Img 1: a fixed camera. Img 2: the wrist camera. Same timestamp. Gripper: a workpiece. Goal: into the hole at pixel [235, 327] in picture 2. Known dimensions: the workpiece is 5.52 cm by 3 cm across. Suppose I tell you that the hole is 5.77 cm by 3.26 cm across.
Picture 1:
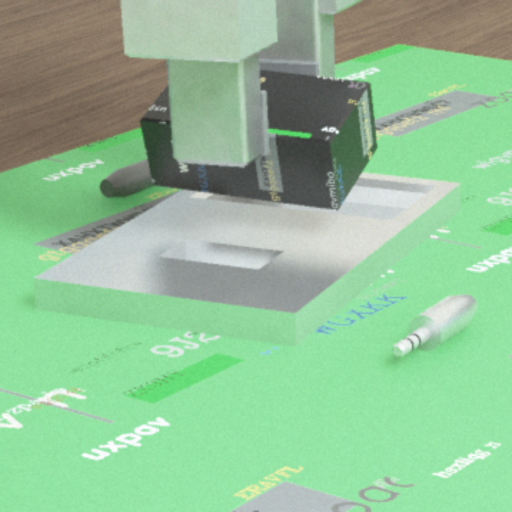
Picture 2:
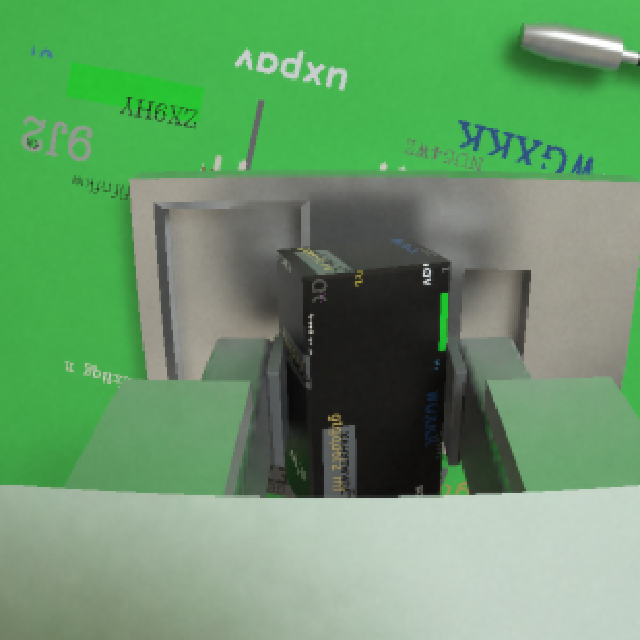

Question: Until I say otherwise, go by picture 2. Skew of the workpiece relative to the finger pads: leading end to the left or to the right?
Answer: left
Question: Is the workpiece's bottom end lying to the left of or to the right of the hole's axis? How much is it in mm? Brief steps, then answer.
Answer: Leading end at (344, 361), hole at (235, 327)
Gap along the axis ≈ 13.1 mm
Pushed straight in, it lands at (344, 339)
Its miss has a component of 109.6 px to the right
Scale that way ≈ 4.14 px/mm
Offset = 109.6 / 4.14 = 26.5 mm
=> right, 26.5 mm
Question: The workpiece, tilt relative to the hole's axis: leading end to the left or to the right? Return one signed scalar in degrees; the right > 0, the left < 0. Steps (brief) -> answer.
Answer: Leading end at (344, 361)
20 mm back along its center line: (376, 398)
If it were straight, that would be at (344, 402)
The difference has a component of 30.9 px to the right
At about 4.93 px/mm, that's 30.9 / 4.93 = 6.3 mm
Its rear end leans asin(6.3 / 20) = 18° that way, so its leading end points to the left
=> -18
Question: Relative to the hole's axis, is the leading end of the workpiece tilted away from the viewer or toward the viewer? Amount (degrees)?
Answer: away, 5°
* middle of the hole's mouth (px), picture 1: (313, 191)
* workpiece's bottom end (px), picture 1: (265, 168)
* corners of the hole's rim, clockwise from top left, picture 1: (198, 195), (245, 167), (427, 187), (387, 217)
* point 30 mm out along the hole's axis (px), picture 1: (313, 87)
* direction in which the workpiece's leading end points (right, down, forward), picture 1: [0.11, 0.72, 0.69]
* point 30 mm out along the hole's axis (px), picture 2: (215, 380)
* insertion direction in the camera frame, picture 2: [-0.04, -0.31, 0.95]
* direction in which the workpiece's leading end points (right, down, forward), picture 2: [-0.37, -0.28, 0.89]
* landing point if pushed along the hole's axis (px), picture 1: (266, 215)
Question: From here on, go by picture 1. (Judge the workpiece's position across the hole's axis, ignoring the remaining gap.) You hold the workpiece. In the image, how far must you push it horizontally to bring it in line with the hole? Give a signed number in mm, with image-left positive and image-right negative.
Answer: -13.5 mm
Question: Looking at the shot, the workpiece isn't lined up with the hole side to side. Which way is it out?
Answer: Left
